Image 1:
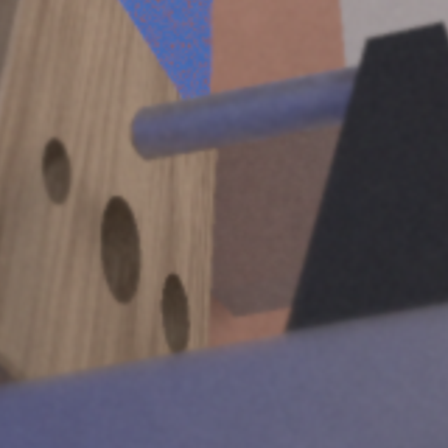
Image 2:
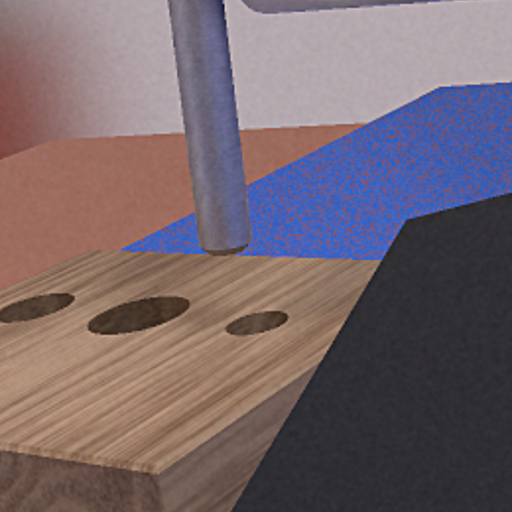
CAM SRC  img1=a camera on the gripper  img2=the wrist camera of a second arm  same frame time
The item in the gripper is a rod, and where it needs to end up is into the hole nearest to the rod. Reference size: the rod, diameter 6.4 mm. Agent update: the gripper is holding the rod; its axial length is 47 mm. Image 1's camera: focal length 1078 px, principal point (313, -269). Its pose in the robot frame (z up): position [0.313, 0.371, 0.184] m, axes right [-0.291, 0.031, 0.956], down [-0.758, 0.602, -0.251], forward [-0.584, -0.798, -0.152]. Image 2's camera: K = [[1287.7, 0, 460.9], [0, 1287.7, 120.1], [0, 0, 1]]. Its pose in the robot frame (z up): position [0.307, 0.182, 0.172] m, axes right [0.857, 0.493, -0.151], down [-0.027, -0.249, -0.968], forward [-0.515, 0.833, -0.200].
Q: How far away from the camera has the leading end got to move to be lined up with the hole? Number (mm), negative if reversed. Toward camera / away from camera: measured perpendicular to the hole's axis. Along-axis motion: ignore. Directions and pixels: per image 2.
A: 2.0
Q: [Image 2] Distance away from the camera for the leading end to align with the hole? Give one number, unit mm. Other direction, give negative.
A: 2.0
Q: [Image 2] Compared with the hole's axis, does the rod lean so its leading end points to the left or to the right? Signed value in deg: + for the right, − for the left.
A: -4
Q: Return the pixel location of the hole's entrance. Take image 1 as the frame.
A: (57, 171)
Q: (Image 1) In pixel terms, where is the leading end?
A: (137, 135)
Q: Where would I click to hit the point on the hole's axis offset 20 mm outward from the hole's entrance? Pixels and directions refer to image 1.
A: (208, 140)
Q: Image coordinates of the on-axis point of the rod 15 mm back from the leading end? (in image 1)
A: (249, 114)
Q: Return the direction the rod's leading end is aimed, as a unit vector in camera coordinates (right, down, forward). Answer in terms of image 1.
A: [-0.94, 0.25, 0.22]
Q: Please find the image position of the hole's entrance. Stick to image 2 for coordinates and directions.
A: (257, 323)
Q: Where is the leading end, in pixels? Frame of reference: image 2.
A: (227, 250)
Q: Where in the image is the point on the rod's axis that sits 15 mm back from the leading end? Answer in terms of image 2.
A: (211, 129)
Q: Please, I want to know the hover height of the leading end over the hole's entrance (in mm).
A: 10.4 mm
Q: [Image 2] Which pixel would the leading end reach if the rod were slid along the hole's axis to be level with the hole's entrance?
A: (242, 331)
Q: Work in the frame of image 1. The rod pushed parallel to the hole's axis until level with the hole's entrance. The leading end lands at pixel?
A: (60, 151)
